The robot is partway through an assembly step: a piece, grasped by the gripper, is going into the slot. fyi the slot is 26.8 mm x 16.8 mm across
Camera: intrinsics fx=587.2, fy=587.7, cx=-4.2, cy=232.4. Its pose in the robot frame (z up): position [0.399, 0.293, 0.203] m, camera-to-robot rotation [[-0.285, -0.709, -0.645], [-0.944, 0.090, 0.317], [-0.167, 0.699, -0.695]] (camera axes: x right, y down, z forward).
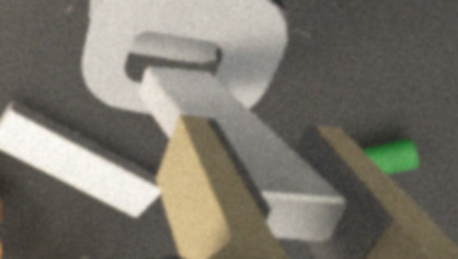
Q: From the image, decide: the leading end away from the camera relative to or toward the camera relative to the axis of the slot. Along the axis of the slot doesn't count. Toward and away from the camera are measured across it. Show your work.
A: Leading end at (174, 84), slot at (172, 62)
Gap along the axis ≈ 8.6 mm
Pushed straight in, it lands at (173, 69)
Its miss has a component of 6.6 px away from the camera
Scale that way ≈ 3.05 px/mm
Offset = 6.6 / 3.05 = 2.2 mm
Answer: away
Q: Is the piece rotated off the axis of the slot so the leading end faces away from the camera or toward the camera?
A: away
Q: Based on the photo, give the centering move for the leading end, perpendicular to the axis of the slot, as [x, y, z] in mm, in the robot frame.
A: [2.2, 0.0, 0.0]
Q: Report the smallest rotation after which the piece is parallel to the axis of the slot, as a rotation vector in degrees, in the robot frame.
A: [-15, -8, 0]
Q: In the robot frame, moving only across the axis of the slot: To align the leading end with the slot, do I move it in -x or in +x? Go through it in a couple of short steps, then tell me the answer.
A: Move right ≈ -0.1 mm, along [-0.01, -1.00, 0.00]
Move away from the camera ≈ -2.2 mm, along [-1.00, 0.01, 0.00]
x: -0.1 × -0.01 + -2.2 × -1.0 = 2.2 mm
Answer: +x
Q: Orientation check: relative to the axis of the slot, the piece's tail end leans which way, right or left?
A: right
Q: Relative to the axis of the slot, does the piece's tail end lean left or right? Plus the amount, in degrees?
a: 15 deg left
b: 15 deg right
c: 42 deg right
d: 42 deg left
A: b
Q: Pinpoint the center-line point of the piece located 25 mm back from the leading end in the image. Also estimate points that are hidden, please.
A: (203, 118)
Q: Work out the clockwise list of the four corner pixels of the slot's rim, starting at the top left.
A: (134, 28), (228, 43), (208, 95), (120, 80)
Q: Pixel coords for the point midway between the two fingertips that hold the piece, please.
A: (245, 155)
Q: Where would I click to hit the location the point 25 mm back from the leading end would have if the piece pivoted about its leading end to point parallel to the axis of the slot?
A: (178, 135)
